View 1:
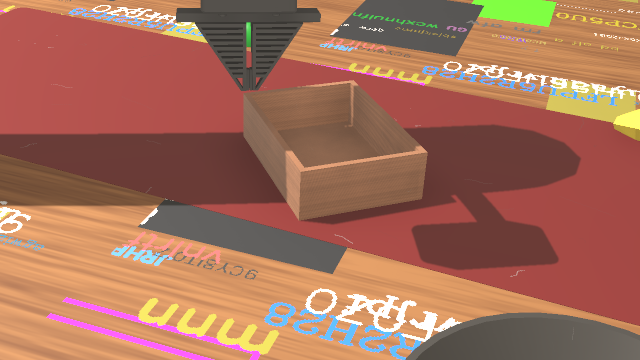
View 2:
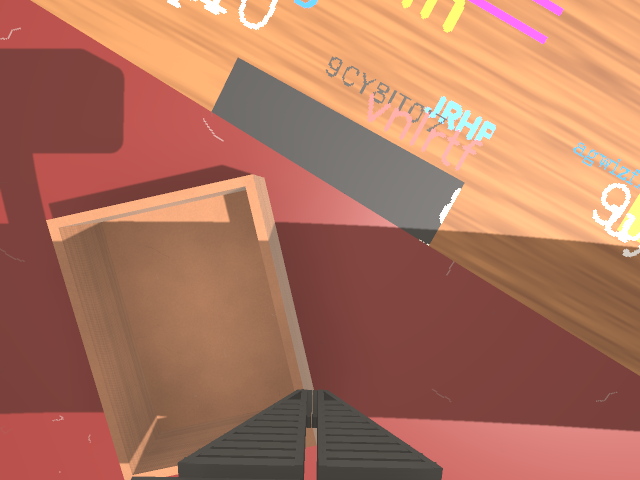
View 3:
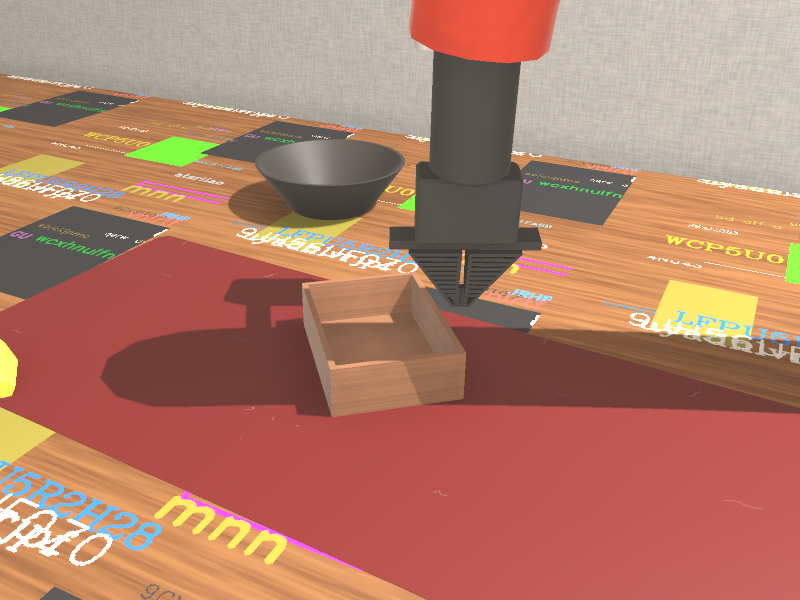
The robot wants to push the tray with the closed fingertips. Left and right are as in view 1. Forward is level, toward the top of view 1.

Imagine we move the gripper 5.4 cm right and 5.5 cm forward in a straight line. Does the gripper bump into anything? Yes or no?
No
